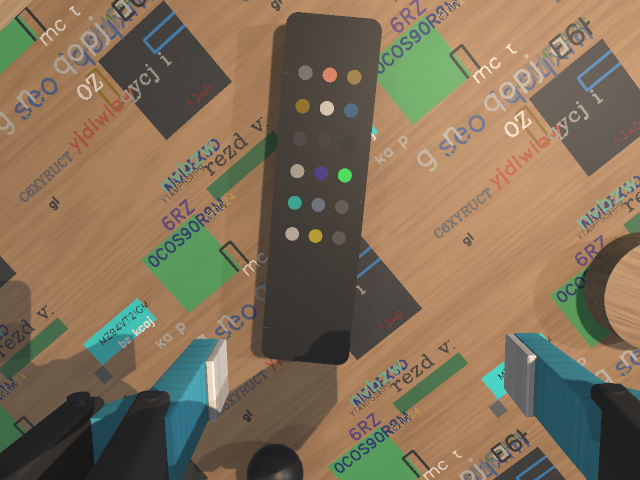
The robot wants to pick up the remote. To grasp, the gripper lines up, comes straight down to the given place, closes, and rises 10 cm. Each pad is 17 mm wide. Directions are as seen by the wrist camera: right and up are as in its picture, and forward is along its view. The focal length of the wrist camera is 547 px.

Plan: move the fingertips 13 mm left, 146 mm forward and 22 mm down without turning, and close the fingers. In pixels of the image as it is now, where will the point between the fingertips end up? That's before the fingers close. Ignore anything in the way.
[321, 343]

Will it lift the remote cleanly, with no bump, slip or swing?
Yes.
